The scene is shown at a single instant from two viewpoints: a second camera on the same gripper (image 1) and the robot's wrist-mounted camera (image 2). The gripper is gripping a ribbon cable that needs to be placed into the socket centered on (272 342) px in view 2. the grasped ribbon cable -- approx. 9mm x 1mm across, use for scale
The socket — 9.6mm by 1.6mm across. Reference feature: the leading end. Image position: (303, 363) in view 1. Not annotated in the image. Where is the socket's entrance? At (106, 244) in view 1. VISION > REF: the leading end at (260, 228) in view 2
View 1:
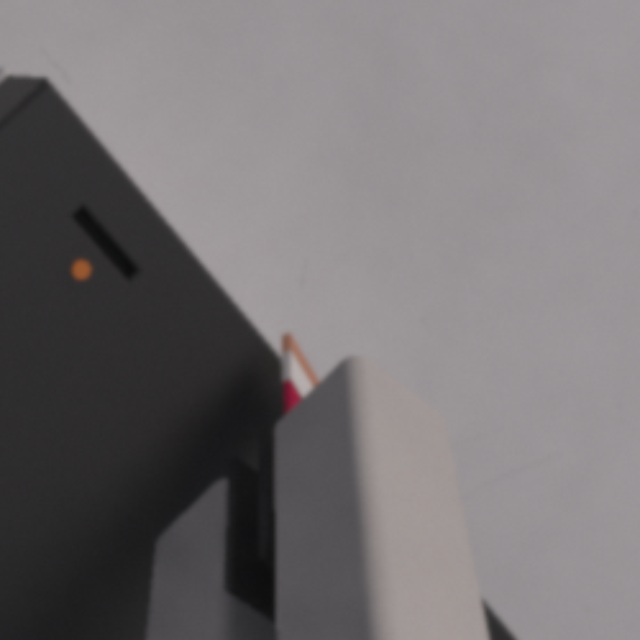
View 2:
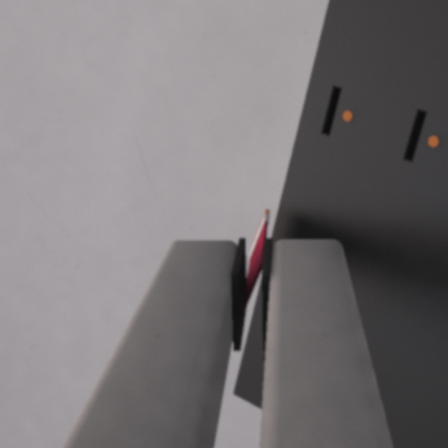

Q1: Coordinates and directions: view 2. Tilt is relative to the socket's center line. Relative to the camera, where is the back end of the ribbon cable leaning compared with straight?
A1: Toward the camera

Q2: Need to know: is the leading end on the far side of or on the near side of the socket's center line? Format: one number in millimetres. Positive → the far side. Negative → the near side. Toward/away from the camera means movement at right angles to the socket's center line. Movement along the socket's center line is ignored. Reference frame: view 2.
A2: -10.0

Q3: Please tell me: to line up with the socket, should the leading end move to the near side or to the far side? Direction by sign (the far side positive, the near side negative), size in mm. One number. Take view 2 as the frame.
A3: 10.0

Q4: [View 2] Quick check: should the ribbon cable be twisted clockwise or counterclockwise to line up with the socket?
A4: counterclockwise

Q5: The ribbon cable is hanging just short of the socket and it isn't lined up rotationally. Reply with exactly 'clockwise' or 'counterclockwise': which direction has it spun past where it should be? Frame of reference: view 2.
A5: clockwise

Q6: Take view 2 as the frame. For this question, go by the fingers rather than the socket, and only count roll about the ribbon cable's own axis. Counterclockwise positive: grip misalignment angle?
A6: -22°

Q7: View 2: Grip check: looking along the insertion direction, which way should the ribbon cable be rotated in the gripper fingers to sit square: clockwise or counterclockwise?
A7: Counterclockwise

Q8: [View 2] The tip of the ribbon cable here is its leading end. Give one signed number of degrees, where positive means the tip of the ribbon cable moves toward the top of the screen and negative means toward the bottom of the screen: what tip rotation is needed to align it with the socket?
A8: -19

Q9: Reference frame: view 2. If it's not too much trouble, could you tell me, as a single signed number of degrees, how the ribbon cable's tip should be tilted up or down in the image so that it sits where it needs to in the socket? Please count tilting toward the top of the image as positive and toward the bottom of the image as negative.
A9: -19°
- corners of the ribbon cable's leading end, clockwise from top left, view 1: (281, 335), (289, 331), (324, 390), (317, 394)
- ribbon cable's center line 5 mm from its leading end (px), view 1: (304, 386)
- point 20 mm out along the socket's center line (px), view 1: (170, 270)
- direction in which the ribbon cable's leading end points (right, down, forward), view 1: [-0.03, -0.55, 0.83]
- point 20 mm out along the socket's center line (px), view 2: (222, 367)
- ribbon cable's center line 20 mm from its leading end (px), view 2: (256, 256)
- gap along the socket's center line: 3.7 mm
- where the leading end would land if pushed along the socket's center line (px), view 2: (269, 226)
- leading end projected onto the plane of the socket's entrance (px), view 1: (290, 357)
